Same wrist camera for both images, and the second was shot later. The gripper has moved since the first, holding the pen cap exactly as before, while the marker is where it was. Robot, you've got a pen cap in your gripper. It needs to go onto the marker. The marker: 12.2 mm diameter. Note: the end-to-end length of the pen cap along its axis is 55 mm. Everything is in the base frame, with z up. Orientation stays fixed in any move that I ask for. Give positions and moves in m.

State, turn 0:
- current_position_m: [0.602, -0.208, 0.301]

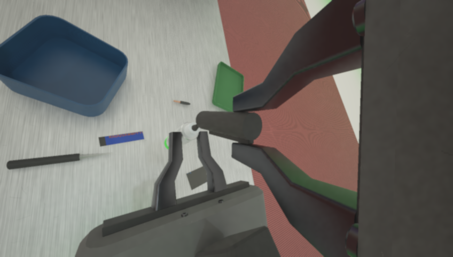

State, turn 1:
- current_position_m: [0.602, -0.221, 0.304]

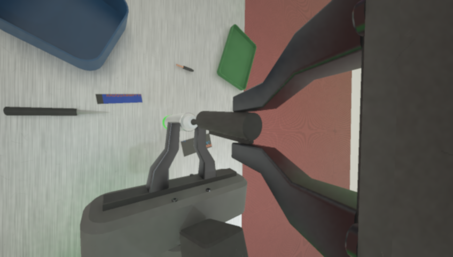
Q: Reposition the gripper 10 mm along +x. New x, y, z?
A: [0.612, -0.221, 0.304]
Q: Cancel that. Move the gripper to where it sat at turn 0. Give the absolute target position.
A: [0.602, -0.208, 0.301]
